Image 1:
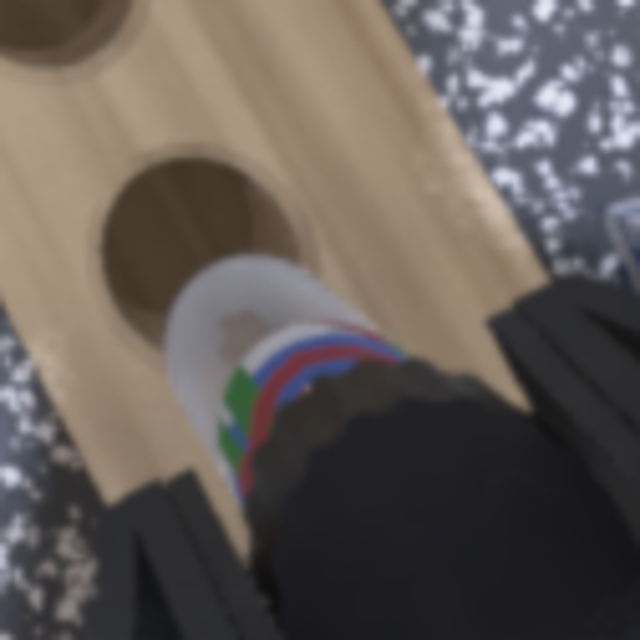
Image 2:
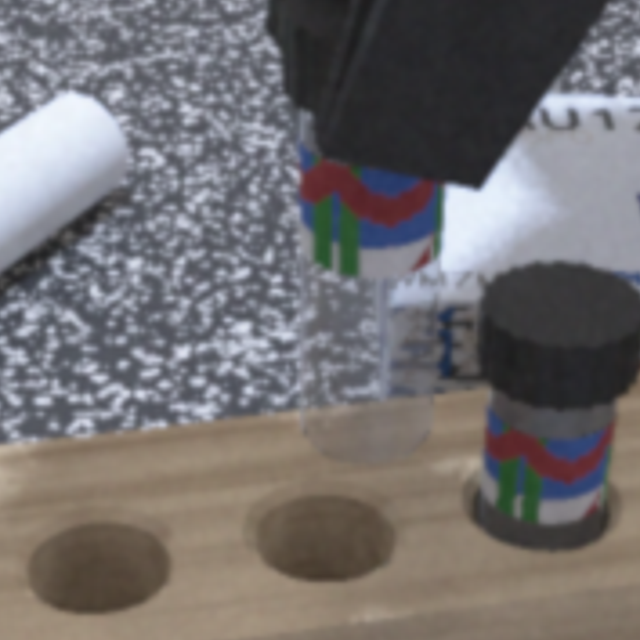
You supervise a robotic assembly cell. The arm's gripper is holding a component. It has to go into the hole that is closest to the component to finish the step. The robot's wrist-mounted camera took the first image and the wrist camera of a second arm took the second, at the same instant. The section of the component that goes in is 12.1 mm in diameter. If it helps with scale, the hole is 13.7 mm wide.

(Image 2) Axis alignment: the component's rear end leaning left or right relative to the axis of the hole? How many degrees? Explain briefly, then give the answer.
Tip at (365, 429)
20 mm back along its center line: (371, 238)
If it were straight, that would be at (371, 238)
The difference has a component of 0.0 px left
At about 11.77 px/mm, that's 0.0 / 11.77 = 0.0 mm
Its rear end leans asin(0.0 / 20) = 0° that way
Answer: 0 deg
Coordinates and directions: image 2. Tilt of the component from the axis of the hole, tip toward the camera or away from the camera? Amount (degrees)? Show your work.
If it were straight, the component would be seen about 55° from end-on
It's seen about 55° from end-on
Its rear end leans 55 - 55 = 0°
Answer: 0 deg
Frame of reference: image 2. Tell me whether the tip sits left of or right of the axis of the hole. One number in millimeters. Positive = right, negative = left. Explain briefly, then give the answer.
Tip at (365, 429), hole at (325, 528)
Gap along the axis ≈ 11.4 mm
Pushed straight in, it lands at (362, 525)
Its miss has a component of 37.5 px right
Scale that way ≈ 10.36 px/mm
Offset = 37.5 / 10.36 = 3.6 mm
Answer: 3.6
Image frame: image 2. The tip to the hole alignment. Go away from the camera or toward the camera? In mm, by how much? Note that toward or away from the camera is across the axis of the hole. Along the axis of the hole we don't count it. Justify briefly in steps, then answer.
Image 2: tip at (365, 429), hole at (325, 528)
Image 1: tip at (262, 356), hole at (202, 263)
Let g be the gap along the axis, d the offset away from image 2's camera, and s the offset to the right in image 2
s ≈ 3.6 mm
In image 2 it looks 9.2 mm out along the axis: 0.78 g + 0.63 d - 0.01 s = 9.2
In image 1 it looks -1.2 mm across the axis (right is positive): 0.88 d - 0.47 s = -1.2
Solving: g = 11.4 mm, d = 0.6 mm
Answer: Toward, 0.6 mm
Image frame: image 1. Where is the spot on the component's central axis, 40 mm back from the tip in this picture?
(462, 592)
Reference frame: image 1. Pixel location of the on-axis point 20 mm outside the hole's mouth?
(262, 328)
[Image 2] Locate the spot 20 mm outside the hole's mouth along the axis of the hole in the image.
(327, 353)
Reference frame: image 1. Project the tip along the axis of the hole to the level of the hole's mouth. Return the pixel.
(228, 316)
